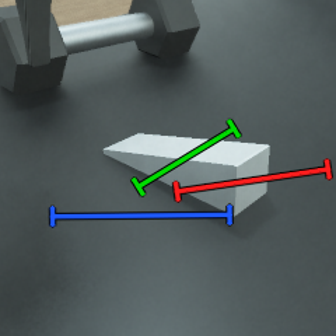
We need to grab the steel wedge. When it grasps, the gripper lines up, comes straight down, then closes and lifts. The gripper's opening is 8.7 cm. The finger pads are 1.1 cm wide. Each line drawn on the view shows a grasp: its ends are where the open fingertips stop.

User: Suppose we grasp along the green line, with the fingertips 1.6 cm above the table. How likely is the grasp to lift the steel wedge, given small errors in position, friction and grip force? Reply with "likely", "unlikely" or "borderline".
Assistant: likely
